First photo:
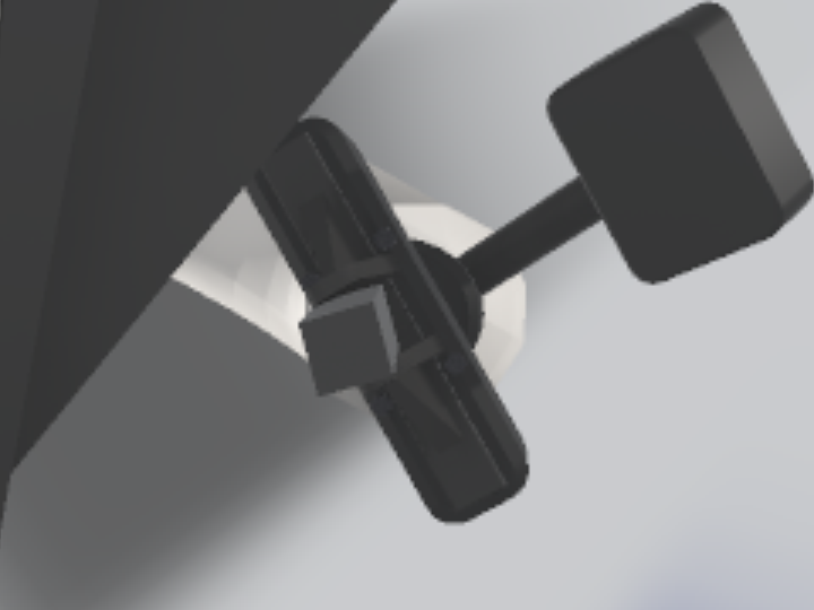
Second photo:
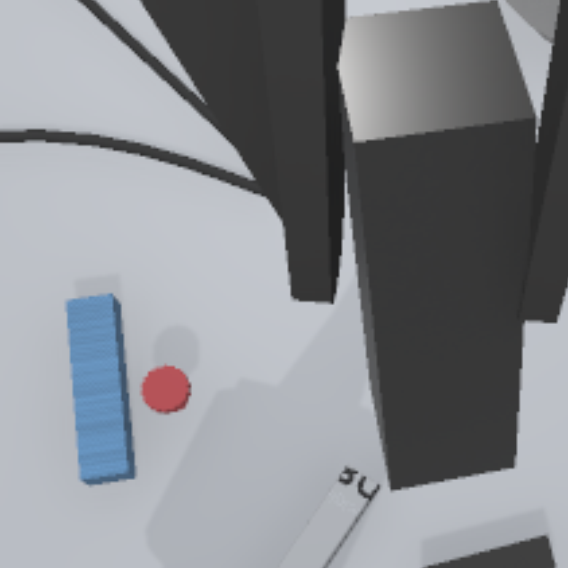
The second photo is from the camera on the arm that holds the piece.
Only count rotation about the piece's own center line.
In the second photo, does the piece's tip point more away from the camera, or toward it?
away
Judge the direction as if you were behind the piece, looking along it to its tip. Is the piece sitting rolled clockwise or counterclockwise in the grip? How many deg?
counterclockwise, 15°
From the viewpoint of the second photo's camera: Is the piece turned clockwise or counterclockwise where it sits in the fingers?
counterclockwise
